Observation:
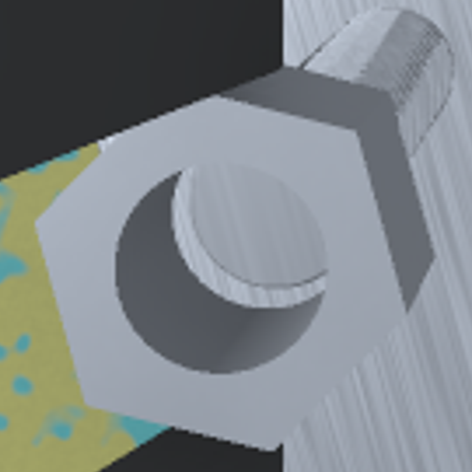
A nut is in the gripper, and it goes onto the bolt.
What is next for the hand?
It's lined up and straight, so guide it straight on.
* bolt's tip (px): [276, 203]
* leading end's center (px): [268, 213]
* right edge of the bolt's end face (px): [364, 202]
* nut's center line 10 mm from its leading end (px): [222, 267]
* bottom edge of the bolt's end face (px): [276, 290]
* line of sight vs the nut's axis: 22 deg
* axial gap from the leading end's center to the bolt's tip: 2.2 mm
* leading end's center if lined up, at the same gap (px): [268, 213]
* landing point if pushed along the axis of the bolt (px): [277, 203]
